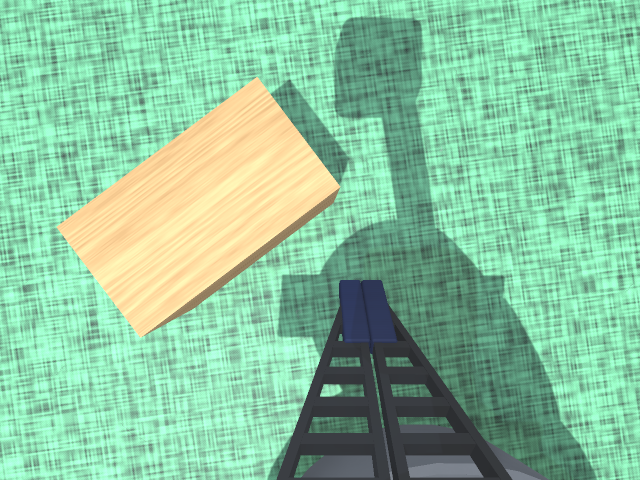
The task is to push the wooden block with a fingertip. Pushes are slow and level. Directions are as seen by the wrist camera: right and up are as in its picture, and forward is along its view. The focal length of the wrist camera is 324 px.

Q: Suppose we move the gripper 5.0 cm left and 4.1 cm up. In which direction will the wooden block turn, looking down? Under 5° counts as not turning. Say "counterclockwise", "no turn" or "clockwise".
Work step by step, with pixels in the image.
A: The push goes from [360, 286] to [229, 180].
In the image, it goes mostly left.
The center of mass is at [219, 212]. Projected to the push's height, it's at [225, 214].
The push's line passes above the center of mass.
Pushing left, above the center of mass, turns it counterclockwise.
Answer: counterclockwise

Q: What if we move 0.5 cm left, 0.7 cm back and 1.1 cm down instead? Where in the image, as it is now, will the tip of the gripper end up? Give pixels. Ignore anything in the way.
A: [349, 319]
